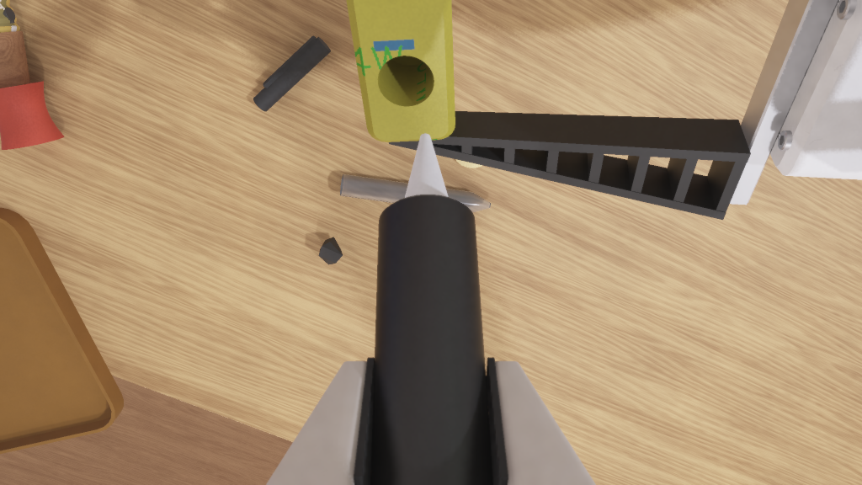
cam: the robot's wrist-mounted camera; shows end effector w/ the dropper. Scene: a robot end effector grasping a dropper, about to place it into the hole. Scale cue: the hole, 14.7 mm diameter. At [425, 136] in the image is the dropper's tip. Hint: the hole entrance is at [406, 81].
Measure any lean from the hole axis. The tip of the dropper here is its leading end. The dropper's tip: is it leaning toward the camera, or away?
toward
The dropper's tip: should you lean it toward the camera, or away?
away
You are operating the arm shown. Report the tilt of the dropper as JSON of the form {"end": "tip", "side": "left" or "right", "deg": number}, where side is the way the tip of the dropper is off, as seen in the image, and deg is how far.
{"end": "tip", "side": "left", "deg": 2}
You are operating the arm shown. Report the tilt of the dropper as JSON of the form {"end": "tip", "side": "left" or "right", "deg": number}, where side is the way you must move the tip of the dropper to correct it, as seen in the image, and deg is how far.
{"end": "tip", "side": "right", "deg": 2}
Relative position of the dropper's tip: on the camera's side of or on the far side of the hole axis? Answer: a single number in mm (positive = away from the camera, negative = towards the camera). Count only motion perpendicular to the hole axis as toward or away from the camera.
-2
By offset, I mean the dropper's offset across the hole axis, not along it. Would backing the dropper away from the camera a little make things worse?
No
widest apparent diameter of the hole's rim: 56 px
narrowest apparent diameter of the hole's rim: 50 px
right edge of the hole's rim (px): [434, 83]
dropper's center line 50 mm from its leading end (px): [429, 348]
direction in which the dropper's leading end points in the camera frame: [-0.02, -0.86, 0.51]
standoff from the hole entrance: 26 mm
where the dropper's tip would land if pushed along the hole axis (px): [426, 76]
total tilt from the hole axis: 14°
